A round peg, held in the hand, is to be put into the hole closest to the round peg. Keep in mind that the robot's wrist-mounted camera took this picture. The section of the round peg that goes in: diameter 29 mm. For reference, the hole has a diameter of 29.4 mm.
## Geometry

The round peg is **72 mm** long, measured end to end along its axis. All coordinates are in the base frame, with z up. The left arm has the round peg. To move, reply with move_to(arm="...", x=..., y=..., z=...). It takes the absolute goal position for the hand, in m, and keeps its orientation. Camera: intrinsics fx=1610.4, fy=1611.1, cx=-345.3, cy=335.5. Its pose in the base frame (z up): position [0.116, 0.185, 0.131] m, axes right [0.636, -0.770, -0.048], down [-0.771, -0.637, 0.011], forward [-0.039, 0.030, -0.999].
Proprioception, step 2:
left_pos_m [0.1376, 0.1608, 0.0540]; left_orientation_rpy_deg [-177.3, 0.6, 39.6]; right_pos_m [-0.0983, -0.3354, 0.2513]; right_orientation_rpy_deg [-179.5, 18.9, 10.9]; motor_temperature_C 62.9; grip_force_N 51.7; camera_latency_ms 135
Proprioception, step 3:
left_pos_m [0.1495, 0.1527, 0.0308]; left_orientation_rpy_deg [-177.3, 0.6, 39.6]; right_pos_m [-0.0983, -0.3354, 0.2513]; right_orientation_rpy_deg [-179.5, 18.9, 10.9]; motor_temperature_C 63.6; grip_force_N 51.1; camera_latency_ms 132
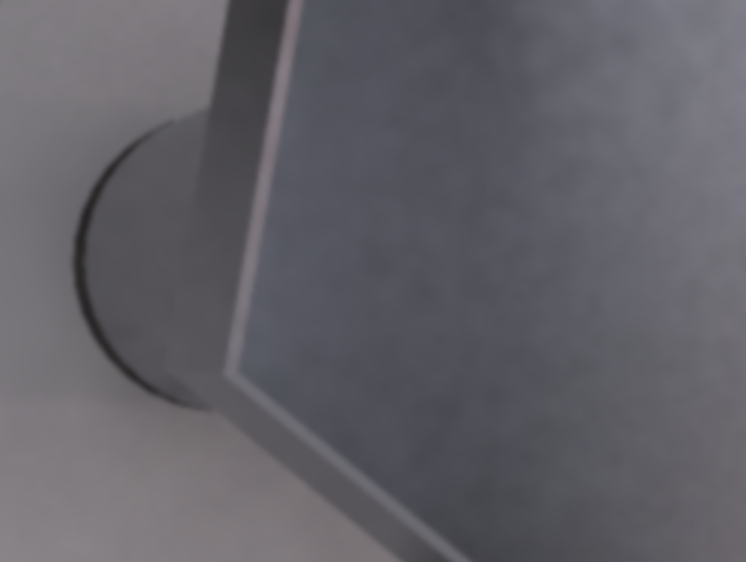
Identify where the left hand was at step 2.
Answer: [0.1376, 0.1608, 0.0540]
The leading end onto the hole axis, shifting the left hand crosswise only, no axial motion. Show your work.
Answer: Now at [0.1495, 0.1527, 0.0308]
Move by [0.0001, -0.0001, 0.0000]
x: 0.1495 + 0.0001 = 0.1496
y: 0.1527 - 0.0001 = 0.1526
z: 0.0308 + 0.0000 = 0.0308
Answer: move_to(arm="left", x=0.1496, y=0.1526, z=0.0308)
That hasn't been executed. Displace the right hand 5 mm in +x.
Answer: move_to(arm="right", x=-0.0933, y=-0.3354, z=0.2513)
